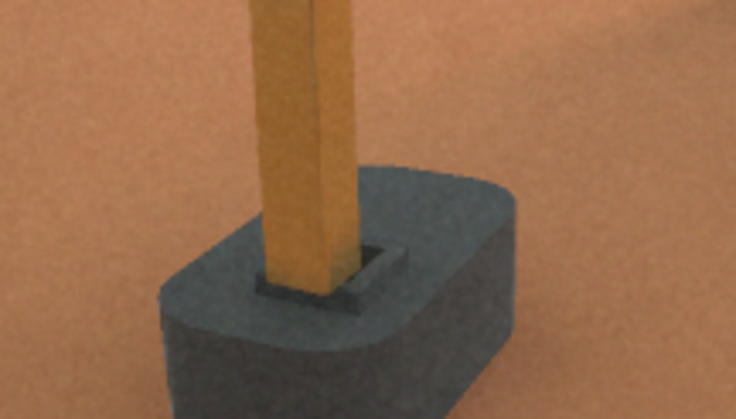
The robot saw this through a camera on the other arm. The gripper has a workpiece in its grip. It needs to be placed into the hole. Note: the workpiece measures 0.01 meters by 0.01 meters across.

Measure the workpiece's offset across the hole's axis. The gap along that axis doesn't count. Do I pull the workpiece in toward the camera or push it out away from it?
Push it out away from the camera, 5.7 mm.

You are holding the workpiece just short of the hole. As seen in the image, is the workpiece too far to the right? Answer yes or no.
No

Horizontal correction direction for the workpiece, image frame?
right
